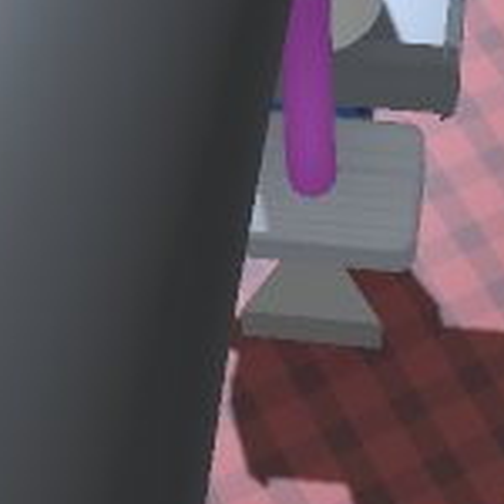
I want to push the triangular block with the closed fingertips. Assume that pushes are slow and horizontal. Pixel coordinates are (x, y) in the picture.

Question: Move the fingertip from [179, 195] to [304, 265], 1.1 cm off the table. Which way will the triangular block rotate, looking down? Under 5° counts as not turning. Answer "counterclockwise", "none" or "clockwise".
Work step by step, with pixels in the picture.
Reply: In the picture, it goes mostly right.
The center of mass is at [312, 296]. Projected to the push's height, it's at [311, 292].
The push's line passes above the center of mass.
Pushing right, above the center of mass, turns it clockwise.
Answer: clockwise
